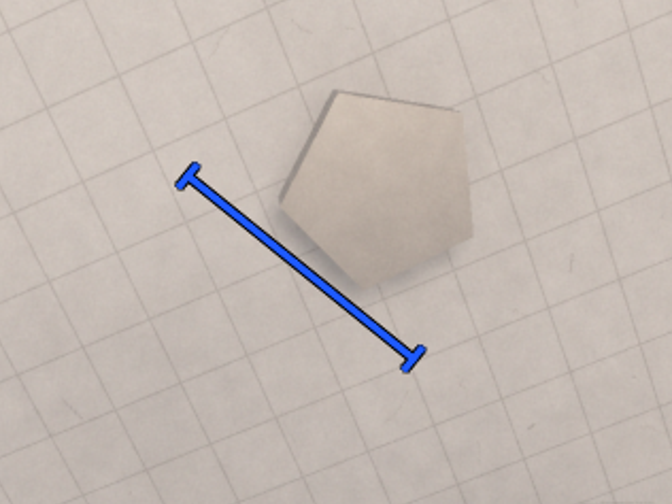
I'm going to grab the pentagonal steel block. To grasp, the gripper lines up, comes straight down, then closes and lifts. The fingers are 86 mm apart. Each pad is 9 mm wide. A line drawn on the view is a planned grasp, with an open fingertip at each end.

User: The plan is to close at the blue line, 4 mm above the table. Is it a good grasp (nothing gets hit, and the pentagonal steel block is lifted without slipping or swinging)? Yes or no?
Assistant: No
